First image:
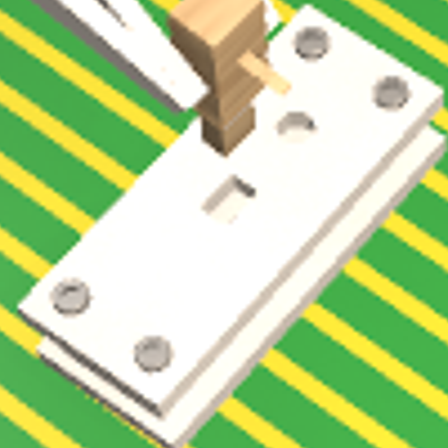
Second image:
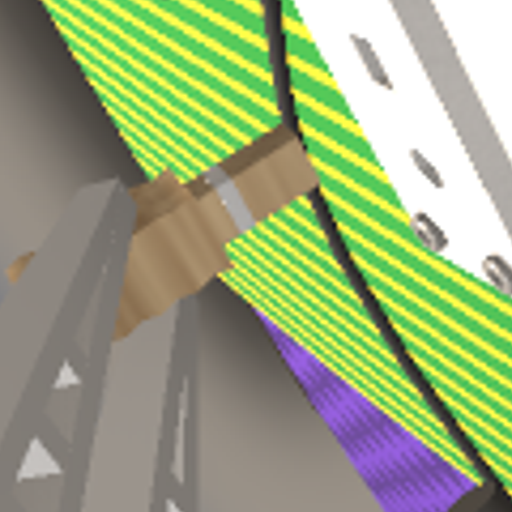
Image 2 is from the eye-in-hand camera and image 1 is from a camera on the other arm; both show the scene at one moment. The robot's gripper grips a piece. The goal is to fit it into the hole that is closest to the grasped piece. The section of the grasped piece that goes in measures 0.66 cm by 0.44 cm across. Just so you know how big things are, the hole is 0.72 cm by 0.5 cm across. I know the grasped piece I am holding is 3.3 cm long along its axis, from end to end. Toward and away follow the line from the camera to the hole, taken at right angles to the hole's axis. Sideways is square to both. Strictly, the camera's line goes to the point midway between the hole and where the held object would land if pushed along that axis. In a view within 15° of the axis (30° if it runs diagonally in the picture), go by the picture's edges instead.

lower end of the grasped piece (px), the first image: (229, 135)
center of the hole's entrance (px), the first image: (229, 198)
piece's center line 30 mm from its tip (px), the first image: (217, 19)
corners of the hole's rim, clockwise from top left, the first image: (231, 173), (258, 190), (226, 224), (199, 207)
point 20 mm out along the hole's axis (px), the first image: (211, 120)
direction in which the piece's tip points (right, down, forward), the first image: [-0.09, 0.34, 0.94]
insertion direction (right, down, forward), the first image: [-0.02, 0.42, 0.91]
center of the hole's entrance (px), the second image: (371, 63)
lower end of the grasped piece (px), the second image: (301, 152)
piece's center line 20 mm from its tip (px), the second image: (142, 253)
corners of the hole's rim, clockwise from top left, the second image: (345, 31), (369, 42), (396, 94), (372, 83)
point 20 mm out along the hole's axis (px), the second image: (224, 172)
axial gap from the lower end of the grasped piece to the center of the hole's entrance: 11.9 mm
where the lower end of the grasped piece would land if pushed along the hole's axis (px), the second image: (387, 88)
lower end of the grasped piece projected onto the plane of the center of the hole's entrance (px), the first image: (239, 180)
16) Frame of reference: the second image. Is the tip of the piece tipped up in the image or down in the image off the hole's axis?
down
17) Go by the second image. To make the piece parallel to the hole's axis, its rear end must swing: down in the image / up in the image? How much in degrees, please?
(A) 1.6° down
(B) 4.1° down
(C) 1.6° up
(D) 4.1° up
B
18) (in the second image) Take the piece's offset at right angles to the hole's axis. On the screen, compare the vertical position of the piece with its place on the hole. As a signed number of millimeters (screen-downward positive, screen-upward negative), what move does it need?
-3.2 mm
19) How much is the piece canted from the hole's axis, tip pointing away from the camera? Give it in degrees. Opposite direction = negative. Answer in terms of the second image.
-4.6
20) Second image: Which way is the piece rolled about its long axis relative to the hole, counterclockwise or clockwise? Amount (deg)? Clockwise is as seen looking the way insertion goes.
clockwise, 2.2°
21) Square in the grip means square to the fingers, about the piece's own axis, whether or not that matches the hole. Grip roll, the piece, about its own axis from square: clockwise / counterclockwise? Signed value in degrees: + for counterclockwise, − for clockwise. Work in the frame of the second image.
0.1
